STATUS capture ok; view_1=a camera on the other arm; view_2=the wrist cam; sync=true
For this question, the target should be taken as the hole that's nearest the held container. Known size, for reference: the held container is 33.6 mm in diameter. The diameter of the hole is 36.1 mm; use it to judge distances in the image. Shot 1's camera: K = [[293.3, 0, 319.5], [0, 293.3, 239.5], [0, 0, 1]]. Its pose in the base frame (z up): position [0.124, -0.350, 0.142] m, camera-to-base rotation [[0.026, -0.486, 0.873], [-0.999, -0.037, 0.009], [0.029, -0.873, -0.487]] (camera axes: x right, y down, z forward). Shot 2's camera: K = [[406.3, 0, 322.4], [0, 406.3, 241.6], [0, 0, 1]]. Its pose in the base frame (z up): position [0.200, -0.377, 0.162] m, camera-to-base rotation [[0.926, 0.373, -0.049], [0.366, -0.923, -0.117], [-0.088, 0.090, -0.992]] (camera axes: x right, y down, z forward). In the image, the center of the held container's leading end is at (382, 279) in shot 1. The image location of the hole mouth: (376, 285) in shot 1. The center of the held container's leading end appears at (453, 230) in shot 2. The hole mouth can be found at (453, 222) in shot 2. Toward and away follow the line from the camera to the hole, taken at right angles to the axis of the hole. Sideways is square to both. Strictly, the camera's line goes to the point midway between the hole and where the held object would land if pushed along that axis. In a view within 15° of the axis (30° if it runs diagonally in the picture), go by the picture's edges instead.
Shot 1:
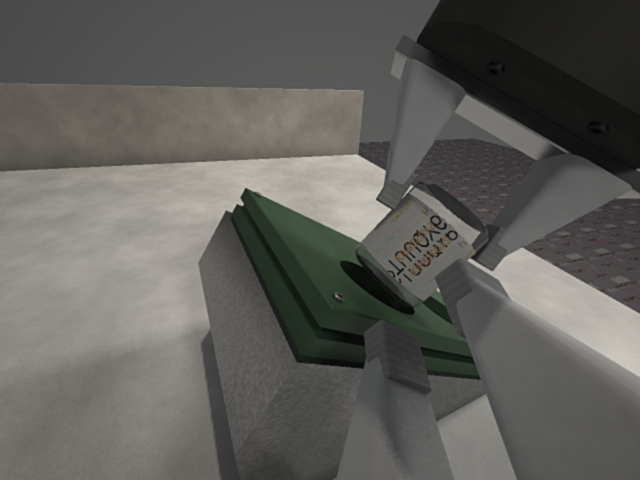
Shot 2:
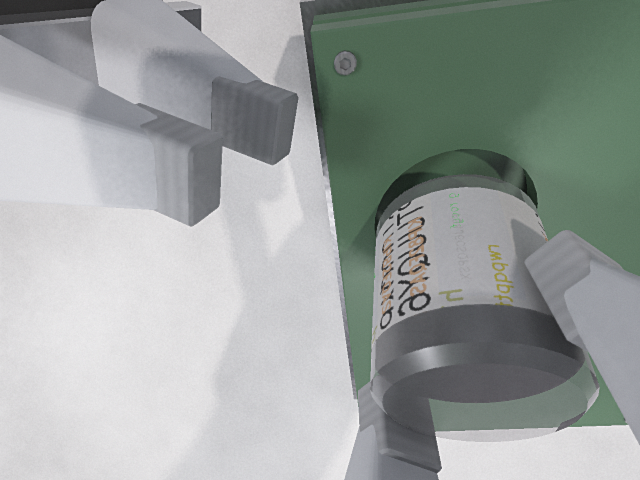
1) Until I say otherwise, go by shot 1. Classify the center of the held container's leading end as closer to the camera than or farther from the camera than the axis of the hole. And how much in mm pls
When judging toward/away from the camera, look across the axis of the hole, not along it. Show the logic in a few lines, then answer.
Shot 1: leading end at (382, 279), hole at (376, 285)
Shot 2: leading end at (453, 230), hole at (453, 222)
Let g be the gap along the axis, d the offset away from shot 1's camera, and s the offset to the right in shot 1
s ≈ 0.4 mm
In shot 1 it looks 3.4 mm out along the axis: 0.97 g + 0.22 d = 3.4
In shot 2 it looks 1.6 mm out along the axis: 0.62 g + 0.75 d + 0.25 s = 1.6
Solving: g = 3.8 mm, d = -1.1 mm
Answer: closer, 1.1 mm
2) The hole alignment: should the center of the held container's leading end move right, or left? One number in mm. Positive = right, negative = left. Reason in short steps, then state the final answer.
Leading end at (382, 279), hole at (376, 285)
Gap along the axis ≈ 3.7 mm
Pushed straight in, it lands at (377, 286)
Its miss has a component of 1.1 px right
Scale that way ≈ 2.5 px/mm
Offset = 1.1 / 2.5 = 0.4 mm
Answer: -0.4
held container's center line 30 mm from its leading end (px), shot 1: (436, 225)
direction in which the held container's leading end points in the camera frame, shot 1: [-0.66, 0.72, 0.20]
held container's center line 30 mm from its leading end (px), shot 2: (470, 354)
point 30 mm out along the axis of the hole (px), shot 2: (494, 323)
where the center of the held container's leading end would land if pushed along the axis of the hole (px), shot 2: (449, 220)
